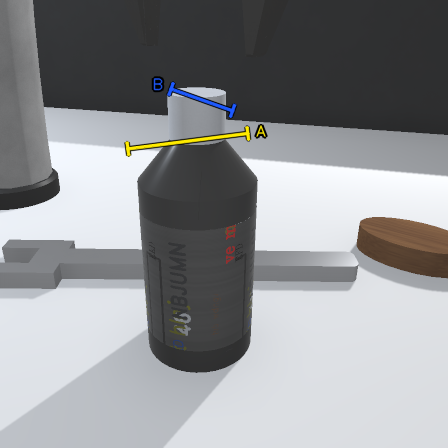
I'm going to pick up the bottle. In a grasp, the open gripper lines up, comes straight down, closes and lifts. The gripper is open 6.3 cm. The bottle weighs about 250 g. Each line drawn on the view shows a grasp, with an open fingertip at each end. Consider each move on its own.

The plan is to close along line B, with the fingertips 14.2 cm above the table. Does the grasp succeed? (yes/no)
yes

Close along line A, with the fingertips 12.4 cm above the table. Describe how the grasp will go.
It's held firmly, and lifts cleanly.

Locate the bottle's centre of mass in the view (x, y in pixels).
(198, 250)
